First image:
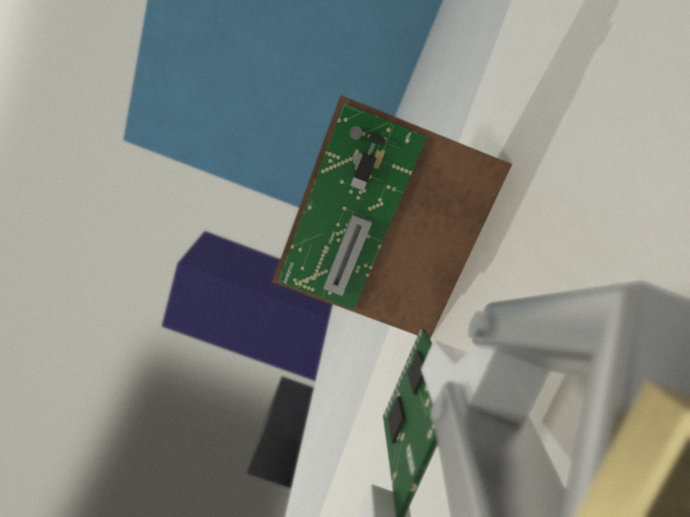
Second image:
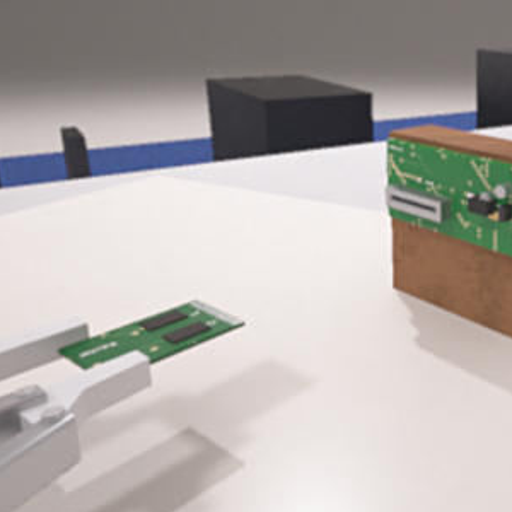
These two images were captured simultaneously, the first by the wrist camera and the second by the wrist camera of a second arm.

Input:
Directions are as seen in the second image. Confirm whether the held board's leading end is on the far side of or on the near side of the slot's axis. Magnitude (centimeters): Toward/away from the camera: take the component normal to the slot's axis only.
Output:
far side, 1.16 cm
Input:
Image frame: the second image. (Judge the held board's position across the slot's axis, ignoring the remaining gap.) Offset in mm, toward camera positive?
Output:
-11.6 mm
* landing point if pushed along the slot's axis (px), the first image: (387, 278)
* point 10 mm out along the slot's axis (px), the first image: (346, 262)
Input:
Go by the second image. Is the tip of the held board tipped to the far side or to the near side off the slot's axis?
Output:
far side
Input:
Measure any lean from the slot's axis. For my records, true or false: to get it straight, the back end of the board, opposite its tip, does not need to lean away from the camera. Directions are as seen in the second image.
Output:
False
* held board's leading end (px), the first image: (403, 373)
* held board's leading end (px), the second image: (220, 311)
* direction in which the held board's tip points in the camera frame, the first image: [0.00, -0.19, 0.98]
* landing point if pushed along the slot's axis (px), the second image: (408, 245)
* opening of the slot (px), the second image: (411, 204)
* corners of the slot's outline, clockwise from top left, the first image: (357, 225), (361, 227), (337, 286), (333, 284)
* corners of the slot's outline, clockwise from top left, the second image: (390, 195), (434, 208), (434, 213), (390, 199)
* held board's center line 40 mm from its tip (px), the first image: (423, 447)
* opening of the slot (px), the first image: (347, 256)
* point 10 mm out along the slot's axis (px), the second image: (394, 208)
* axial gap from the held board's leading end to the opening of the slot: 8.86 cm
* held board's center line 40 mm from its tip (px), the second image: (98, 359)
